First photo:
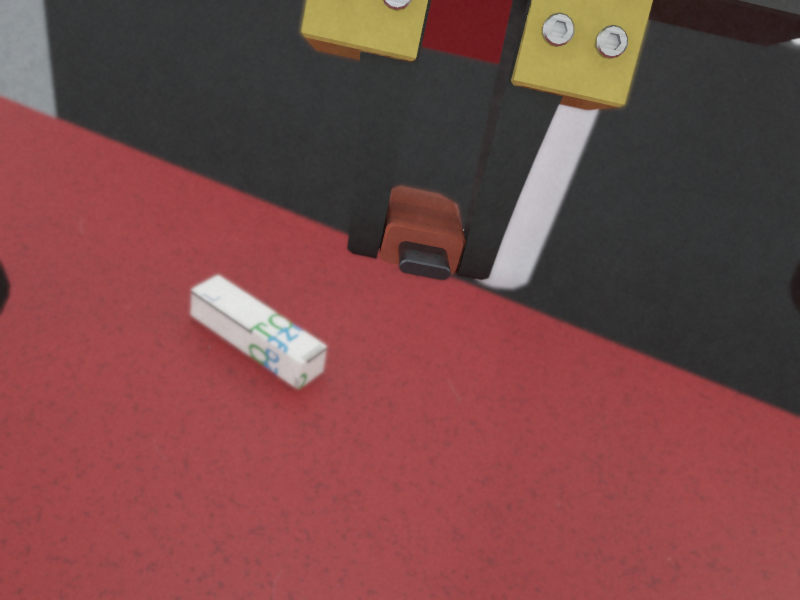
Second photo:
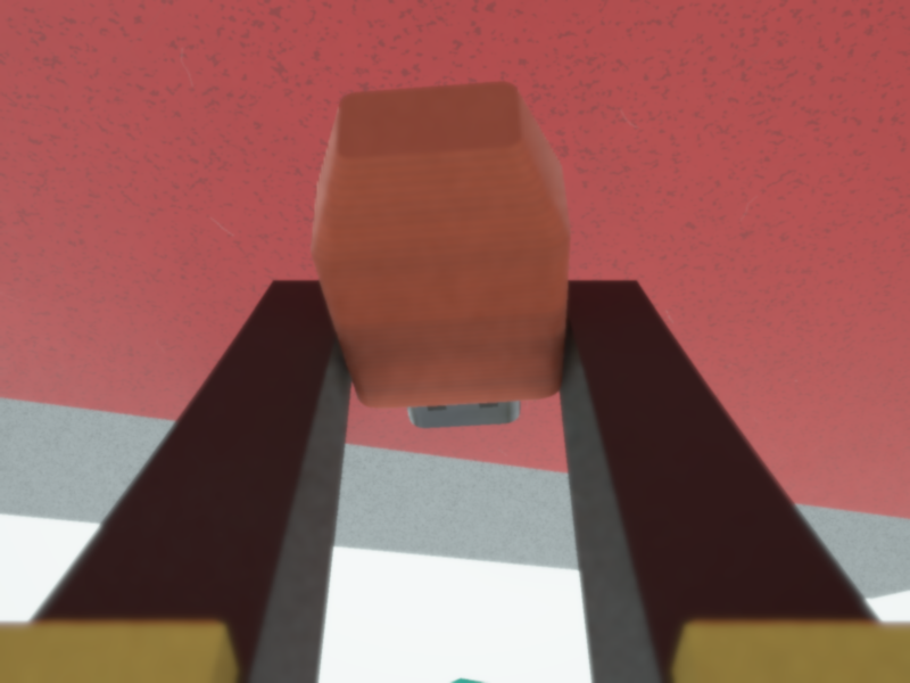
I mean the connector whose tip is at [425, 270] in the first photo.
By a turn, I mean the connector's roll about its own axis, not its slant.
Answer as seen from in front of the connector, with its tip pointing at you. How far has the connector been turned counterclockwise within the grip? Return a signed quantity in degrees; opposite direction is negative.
-1
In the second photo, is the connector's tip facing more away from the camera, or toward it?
Away
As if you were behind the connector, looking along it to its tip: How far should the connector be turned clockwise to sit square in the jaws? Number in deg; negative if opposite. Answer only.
+1
